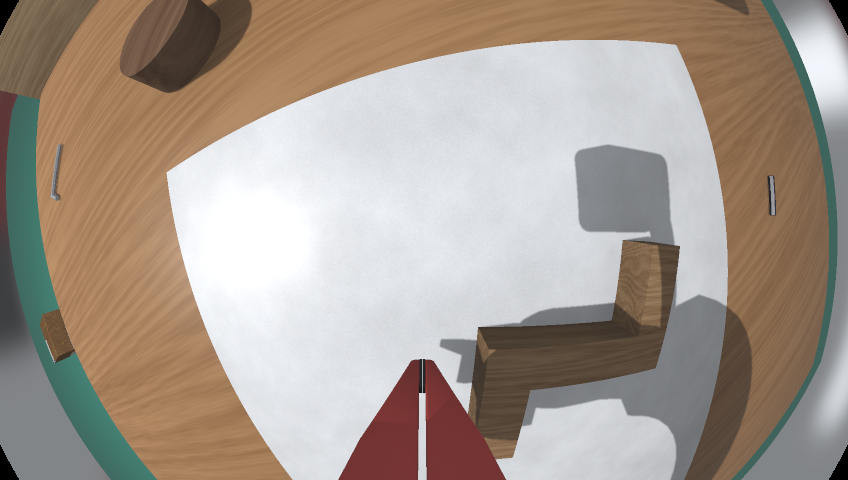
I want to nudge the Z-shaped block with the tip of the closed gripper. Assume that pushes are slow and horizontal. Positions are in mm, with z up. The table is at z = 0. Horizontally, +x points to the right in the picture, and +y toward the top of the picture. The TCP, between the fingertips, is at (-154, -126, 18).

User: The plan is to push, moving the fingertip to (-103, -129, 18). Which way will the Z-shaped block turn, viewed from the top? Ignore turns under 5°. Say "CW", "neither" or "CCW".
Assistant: neither

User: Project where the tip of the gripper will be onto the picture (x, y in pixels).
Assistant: (537, 361)

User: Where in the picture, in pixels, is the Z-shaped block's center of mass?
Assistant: (577, 352)

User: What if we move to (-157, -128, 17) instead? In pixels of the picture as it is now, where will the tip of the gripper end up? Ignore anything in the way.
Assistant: (416, 365)

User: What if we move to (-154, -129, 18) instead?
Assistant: (422, 367)
